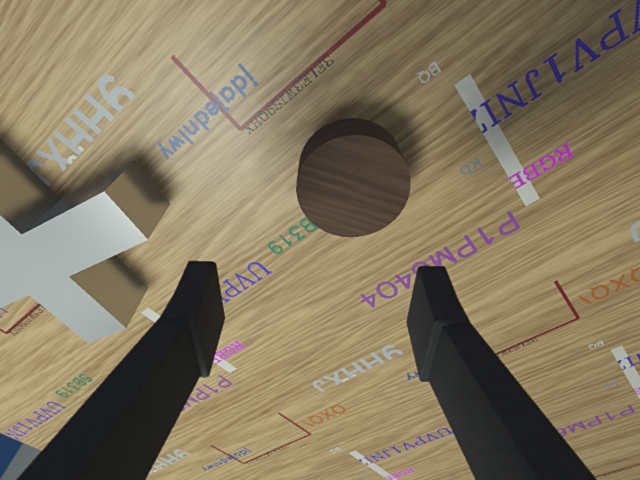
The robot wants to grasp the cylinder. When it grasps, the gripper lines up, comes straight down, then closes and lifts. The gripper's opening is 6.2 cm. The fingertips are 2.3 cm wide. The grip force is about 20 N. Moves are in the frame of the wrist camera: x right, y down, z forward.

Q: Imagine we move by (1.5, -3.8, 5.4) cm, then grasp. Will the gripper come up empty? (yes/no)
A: no

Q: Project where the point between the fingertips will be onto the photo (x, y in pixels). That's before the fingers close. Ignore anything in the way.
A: (351, 195)

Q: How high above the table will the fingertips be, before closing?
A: 1.1 cm

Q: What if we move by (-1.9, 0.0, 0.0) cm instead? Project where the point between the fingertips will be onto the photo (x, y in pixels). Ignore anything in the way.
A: (259, 293)

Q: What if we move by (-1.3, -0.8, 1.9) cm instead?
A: (281, 266)
